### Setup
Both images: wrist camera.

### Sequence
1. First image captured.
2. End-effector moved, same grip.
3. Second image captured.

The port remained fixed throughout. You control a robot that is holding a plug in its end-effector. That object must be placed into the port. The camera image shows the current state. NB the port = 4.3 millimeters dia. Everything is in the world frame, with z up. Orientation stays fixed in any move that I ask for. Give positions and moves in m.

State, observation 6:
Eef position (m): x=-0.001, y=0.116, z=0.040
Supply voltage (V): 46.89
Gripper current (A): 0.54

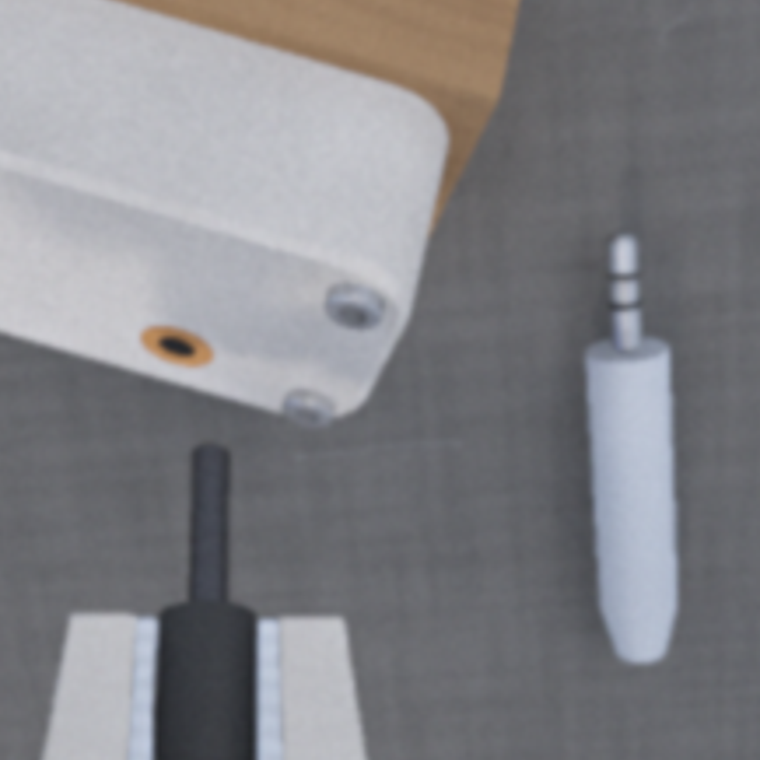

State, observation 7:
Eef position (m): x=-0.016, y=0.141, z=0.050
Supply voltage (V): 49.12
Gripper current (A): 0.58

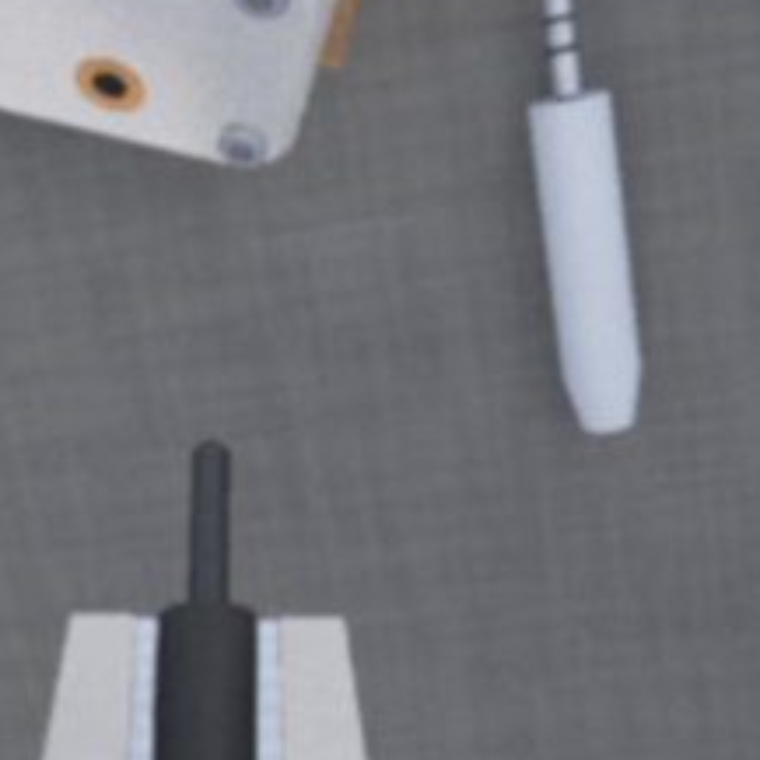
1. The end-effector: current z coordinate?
0.050 m
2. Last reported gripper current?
0.58 A
